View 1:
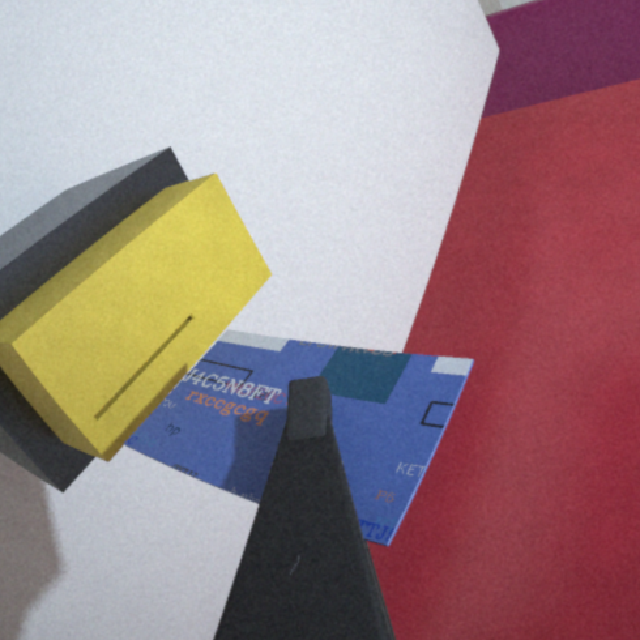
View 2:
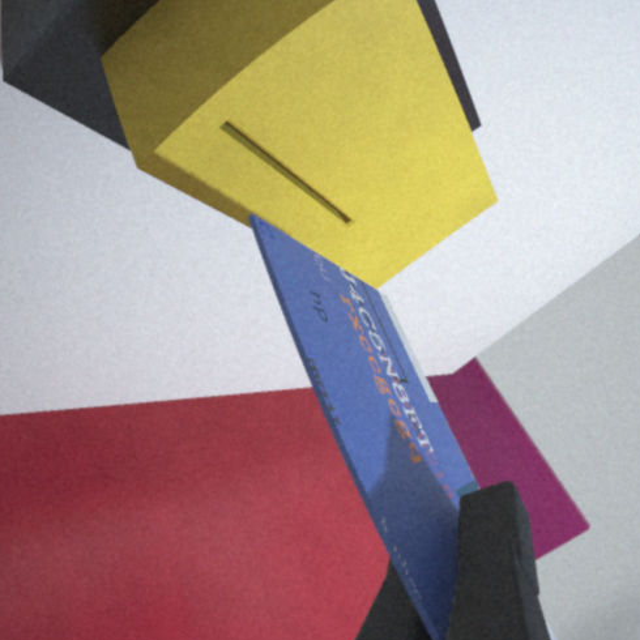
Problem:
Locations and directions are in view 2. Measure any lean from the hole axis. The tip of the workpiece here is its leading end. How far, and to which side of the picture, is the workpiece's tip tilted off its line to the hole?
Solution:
8° to the right
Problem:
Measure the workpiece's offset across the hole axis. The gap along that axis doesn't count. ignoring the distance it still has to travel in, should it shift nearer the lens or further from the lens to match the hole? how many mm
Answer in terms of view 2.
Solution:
further from the lens, 5.0 mm
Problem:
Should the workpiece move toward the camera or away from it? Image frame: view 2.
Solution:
away
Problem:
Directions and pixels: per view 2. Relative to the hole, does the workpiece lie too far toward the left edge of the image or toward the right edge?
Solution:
It lies too far toward the left edge.
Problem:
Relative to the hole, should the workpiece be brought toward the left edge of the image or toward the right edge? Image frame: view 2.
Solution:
It should be brought toward the right edge.
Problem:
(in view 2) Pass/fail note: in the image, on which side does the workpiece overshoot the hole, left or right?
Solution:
Left
